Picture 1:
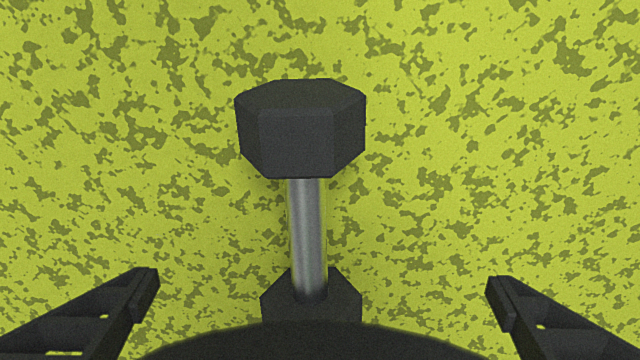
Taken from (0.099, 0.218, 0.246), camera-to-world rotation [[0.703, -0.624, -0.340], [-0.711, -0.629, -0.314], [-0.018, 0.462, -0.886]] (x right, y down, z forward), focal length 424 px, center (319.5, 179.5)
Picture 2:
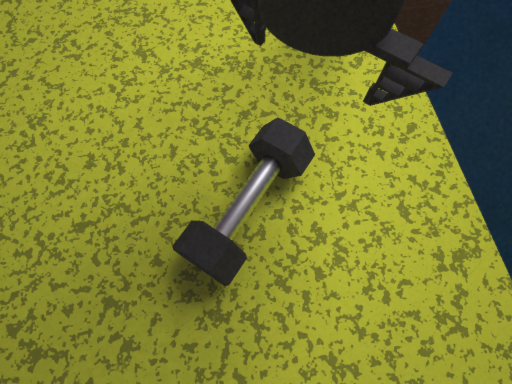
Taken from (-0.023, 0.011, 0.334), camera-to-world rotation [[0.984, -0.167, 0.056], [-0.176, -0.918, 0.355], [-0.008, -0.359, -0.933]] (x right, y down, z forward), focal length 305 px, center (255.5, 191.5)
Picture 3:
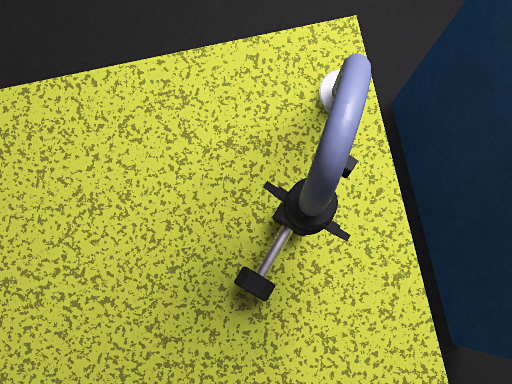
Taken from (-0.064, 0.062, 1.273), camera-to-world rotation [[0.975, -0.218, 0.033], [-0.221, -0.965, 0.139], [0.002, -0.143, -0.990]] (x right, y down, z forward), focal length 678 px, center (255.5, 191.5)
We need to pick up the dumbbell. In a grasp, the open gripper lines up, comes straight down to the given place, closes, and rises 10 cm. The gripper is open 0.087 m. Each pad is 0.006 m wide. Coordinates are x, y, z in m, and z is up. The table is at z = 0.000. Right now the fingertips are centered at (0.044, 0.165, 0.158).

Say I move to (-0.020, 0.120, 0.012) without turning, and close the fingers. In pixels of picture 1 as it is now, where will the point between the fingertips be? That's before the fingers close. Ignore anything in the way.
(305, 222)

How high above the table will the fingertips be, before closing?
0.012 m

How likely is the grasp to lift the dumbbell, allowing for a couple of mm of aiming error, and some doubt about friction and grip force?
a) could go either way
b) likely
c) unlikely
b

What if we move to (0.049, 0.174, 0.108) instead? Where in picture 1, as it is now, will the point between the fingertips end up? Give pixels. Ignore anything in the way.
(316, 165)

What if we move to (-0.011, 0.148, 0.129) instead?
(254, 331)

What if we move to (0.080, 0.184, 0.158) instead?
(375, 145)

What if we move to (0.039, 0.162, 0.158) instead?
(315, 296)

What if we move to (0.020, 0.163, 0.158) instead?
(267, 330)

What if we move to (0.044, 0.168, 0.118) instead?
(318, 198)
